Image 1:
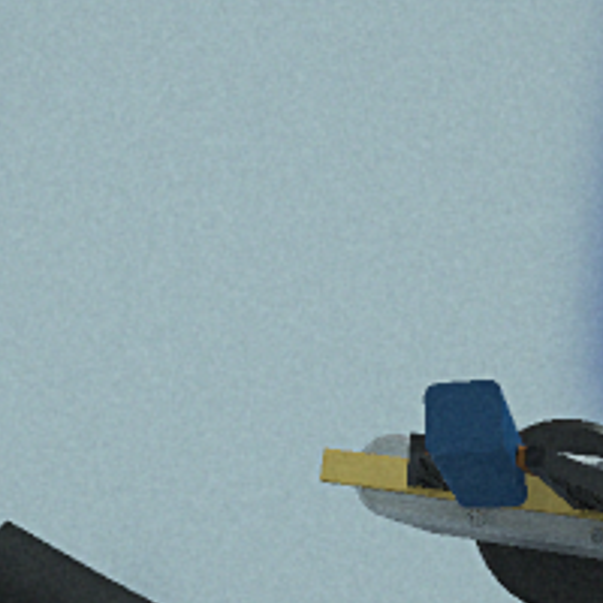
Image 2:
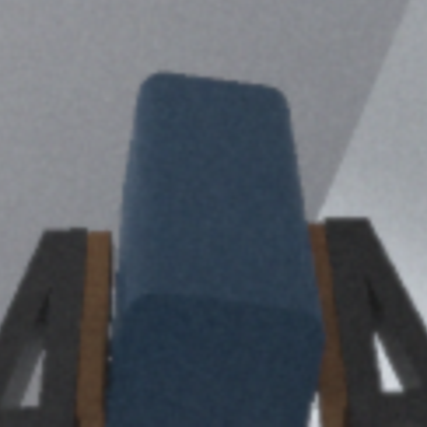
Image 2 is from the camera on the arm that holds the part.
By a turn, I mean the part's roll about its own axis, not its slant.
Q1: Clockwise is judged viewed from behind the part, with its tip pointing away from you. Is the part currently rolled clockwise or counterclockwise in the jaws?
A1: clockwise
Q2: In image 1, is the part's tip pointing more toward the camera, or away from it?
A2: toward
